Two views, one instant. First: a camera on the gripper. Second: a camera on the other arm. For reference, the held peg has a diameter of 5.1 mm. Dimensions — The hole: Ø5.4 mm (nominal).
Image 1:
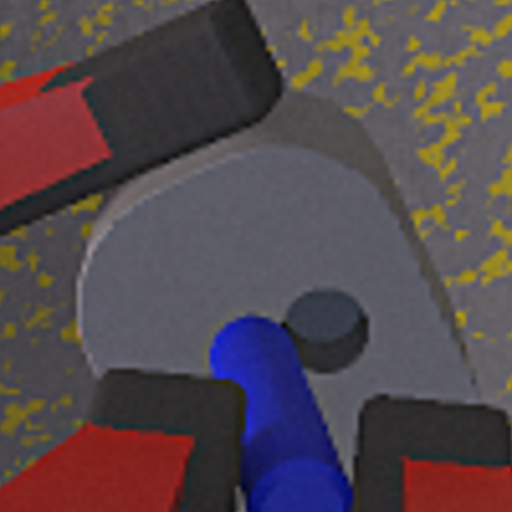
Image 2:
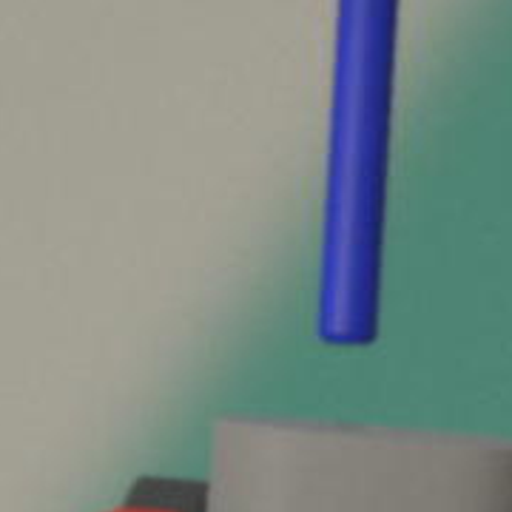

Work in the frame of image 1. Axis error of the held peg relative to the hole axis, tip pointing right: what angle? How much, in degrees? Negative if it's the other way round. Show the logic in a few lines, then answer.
Tip at (252, 355)
30 mm back along its center line: (286, 463)
If it were straight, that would be at (254, 495)
The difference has a component of 32.6 px right
At about 20.07 px/mm, that's 32.6 / 20.07 = 1.6 mm
Its tail end leans asin(1.6 / 30) = 3° that way, so its tip points left
Final answer: -3
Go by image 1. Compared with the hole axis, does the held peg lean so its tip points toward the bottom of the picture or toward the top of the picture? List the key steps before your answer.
Tip at (252, 355)
30 mm back along its center line: (286, 463)
If it were straight, that would be at (254, 495)
The difference has a component of 31.1 px toward the top of the picture
At about 19.31 px/mm, that's 31.1 / 19.31 = 1.6 mm
Its tail end leans asin(1.6 / 30) = 3° that way, so its tip points toward the bottom of the picture
Final answer: Down
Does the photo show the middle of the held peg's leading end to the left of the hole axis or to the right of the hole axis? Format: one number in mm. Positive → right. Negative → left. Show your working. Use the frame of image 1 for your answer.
Tip at (252, 355), hole at (325, 331)
Gap along the axis ≈ 7.0 mm
Pushed straight in, it lands at (251, 329)
Its miss has a component of 73.8 px left
Scale that way ≈ 16.27 px/mm
Offset = 73.8 / 16.27 = 4.5 mm
Final answer: -4.5
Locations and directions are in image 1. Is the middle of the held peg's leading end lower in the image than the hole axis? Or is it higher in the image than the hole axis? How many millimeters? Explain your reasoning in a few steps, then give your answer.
Tip at (252, 355), hole at (325, 331)
Gap along the axis ≈ 7.0 mm
Pushed straight in, it lands at (251, 329)
Its miss has a component of 1.3 px toward the top of the picture
Scale that way ≈ 15.88 px/mm
Offset = 1.3 / 15.88 = 0.1 mm
Final answer: 0.1 mm higher
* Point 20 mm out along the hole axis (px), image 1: (335, 412)
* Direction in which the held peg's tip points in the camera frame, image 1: [-0.04, -0.23, 0.97]
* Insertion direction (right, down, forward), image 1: [0.01, -0.28, 0.96]
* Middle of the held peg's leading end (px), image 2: (346, 343)
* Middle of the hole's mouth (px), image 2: (364, 428)
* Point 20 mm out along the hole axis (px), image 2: (385, 190)
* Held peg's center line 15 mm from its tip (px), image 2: (358, 160)
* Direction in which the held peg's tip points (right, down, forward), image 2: [-0.06, 1.00, 0.07]
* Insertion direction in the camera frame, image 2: [-0.09, 0.99, 0.14]
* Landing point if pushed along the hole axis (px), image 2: (339, 428)
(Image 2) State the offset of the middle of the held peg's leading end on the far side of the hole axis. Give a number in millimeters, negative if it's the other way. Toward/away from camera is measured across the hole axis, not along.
-4.0
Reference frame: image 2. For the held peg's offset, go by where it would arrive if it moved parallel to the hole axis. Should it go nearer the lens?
No
